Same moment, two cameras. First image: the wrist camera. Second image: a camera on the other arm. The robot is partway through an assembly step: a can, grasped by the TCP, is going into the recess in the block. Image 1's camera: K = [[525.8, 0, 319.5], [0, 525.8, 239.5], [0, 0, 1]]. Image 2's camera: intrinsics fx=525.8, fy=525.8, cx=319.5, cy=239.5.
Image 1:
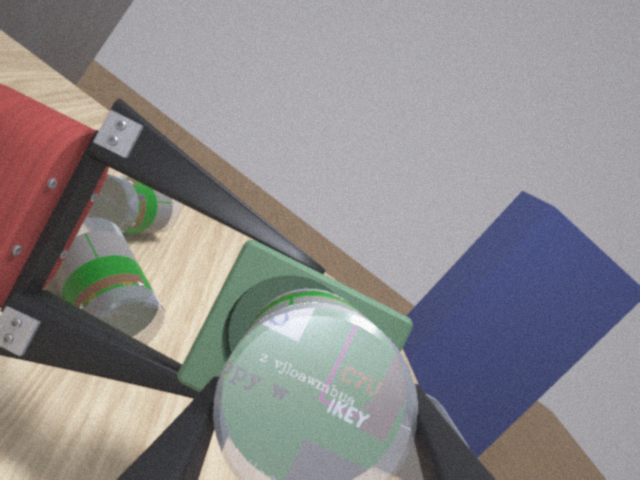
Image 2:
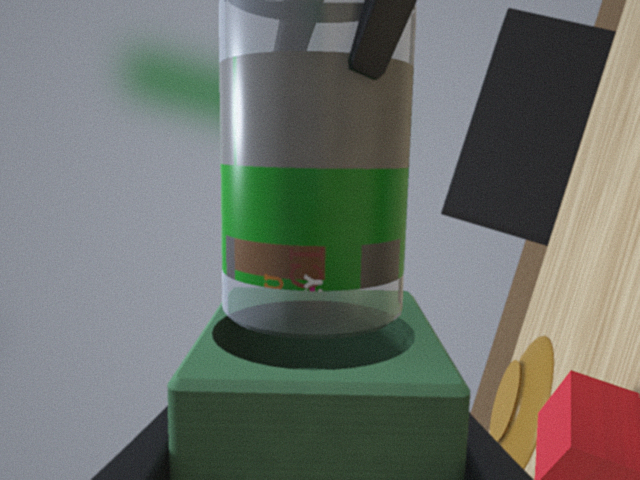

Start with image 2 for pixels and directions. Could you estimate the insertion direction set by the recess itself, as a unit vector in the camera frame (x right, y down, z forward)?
[-0.02, 0.99, 0.17]

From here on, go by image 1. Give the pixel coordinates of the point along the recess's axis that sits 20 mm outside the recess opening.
(288,350)

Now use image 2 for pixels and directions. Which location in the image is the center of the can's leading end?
(312,309)

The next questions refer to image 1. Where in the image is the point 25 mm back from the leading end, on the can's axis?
(310,363)

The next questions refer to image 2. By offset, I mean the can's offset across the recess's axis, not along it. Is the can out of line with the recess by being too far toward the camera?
No

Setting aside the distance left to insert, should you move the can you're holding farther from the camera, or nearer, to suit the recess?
Nearer

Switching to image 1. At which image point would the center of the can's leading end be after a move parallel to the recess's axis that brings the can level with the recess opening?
(308,350)

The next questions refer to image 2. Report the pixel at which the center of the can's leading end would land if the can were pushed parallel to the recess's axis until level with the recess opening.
(312,318)

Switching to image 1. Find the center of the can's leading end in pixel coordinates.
(308,351)

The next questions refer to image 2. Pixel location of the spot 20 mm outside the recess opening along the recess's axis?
(315,262)

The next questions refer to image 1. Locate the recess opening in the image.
(288,342)

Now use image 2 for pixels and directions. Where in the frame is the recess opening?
(313,328)

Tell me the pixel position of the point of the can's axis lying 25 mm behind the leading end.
(313,230)
